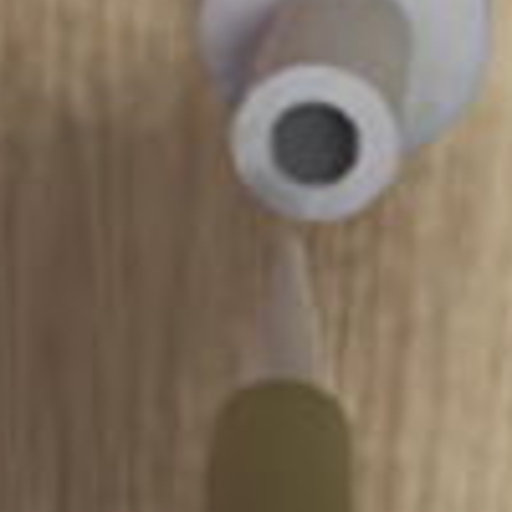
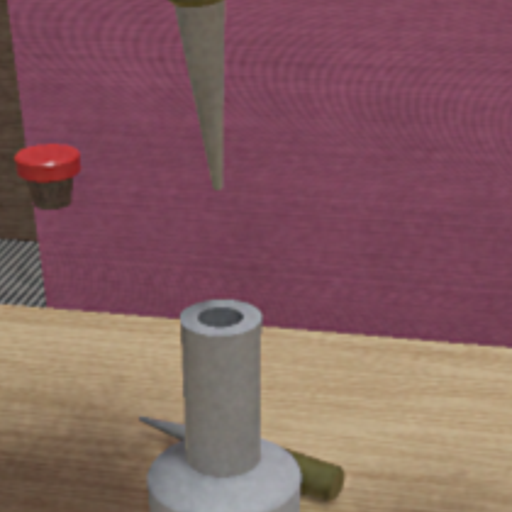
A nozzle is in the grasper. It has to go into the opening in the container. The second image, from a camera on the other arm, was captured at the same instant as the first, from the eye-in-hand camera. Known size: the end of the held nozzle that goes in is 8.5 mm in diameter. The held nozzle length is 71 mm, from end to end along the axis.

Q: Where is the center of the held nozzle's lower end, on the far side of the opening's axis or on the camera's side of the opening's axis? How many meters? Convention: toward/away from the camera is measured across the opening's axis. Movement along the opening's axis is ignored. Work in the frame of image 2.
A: camera's side, 0.0001 m
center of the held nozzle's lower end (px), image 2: (217, 188)
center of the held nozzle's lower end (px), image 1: (290, 245)
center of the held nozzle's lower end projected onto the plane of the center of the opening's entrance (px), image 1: (316, 144)

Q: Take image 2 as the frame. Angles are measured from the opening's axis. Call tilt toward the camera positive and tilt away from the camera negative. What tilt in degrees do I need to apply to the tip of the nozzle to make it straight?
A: +4°

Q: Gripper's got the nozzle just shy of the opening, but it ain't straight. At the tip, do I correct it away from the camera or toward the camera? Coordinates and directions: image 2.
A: Toward
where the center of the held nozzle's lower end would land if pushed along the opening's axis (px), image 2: (220, 317)
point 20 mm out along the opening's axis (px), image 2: (218, 217)
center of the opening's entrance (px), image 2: (220, 317)

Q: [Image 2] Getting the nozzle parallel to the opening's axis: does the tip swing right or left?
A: left

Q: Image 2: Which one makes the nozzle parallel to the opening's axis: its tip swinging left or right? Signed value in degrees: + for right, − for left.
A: -4
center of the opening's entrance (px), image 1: (314, 144)
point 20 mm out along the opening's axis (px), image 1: (295, 220)
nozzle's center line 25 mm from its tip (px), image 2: (203, 43)
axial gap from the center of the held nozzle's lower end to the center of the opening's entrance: 0.0256 m
